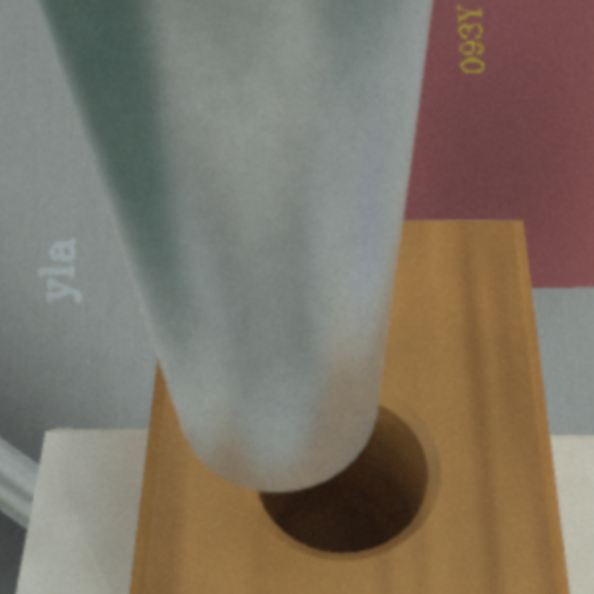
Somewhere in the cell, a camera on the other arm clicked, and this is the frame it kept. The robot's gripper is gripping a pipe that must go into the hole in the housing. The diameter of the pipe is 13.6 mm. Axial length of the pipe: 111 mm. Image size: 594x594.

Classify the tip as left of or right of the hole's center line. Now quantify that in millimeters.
4.6 mm left
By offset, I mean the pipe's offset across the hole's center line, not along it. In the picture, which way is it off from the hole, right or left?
left
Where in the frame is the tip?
[277, 400]
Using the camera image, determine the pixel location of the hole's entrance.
[341, 466]
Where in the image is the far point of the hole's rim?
[339, 390]
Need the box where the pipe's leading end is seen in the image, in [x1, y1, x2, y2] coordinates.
[178, 318, 376, 491]
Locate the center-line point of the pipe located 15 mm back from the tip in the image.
[264, 258]
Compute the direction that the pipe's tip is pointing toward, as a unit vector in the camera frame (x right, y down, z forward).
[0.04, 0.44, 0.90]
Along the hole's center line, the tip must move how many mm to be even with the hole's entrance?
10.6 mm
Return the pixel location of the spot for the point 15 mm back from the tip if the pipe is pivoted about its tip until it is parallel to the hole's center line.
[265, 256]
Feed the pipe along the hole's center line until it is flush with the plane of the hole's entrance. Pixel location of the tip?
[283, 465]
